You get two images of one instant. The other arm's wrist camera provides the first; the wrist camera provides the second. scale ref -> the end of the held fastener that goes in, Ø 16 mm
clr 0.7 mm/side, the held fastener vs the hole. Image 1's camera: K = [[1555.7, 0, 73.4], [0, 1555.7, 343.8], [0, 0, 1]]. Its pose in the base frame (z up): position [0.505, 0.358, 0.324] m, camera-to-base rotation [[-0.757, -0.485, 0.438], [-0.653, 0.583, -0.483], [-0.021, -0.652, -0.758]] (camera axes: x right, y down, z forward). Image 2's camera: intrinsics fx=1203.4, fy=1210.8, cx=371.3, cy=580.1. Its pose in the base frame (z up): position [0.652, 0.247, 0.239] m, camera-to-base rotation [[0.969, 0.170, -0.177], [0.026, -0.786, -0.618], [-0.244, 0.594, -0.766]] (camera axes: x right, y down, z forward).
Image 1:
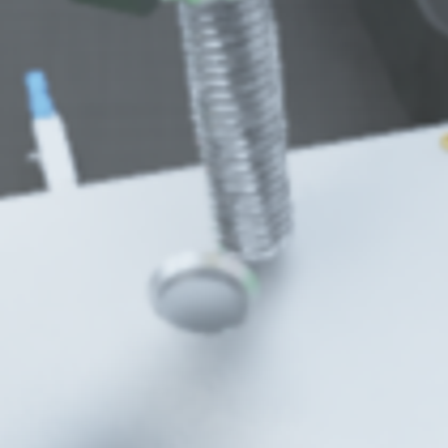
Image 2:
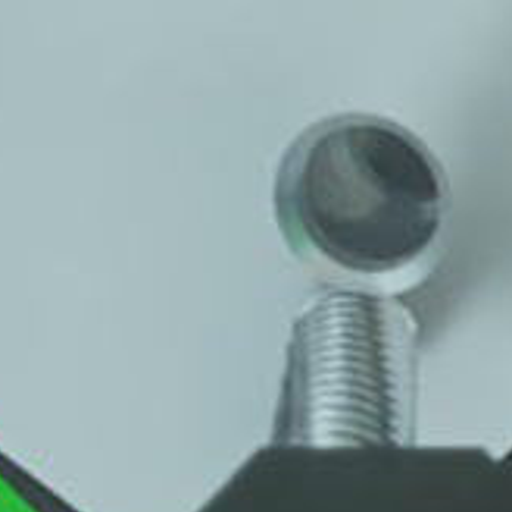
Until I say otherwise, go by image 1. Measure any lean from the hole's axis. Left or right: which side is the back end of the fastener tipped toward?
Left

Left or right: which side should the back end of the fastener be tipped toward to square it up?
Right

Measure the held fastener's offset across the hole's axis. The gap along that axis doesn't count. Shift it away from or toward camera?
Toward

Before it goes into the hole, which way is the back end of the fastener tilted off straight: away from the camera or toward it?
The back end is tilted 6.7° away from the camera.

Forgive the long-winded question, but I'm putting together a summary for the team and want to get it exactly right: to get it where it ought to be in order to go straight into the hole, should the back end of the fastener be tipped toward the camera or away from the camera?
Toward

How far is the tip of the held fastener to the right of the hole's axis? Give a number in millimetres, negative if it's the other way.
9

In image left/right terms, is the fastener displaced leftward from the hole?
No
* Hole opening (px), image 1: (203, 292)
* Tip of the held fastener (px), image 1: (253, 235)
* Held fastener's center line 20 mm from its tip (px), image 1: (243, 150)
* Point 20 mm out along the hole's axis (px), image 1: (208, 216)
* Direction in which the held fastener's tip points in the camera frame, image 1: [0.17, 0.74, 0.65]
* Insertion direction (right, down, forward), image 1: [0.02, 0.65, 0.76]
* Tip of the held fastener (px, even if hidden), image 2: (354, 342)
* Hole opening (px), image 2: (362, 208)
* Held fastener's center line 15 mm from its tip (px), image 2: (346, 405)
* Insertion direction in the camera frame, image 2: [0.24, -0.59, 0.77]
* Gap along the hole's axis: 3 mm
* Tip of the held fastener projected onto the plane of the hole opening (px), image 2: (360, 332)
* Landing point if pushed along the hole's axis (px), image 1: (252, 246)
